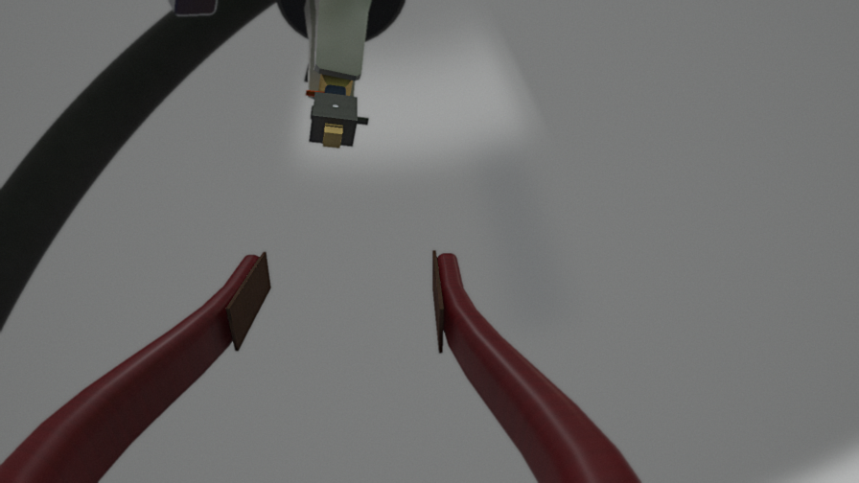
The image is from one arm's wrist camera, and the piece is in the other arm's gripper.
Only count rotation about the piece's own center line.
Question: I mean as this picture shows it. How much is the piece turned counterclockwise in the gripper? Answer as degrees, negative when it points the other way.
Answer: 6
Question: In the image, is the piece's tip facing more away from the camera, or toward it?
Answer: Toward
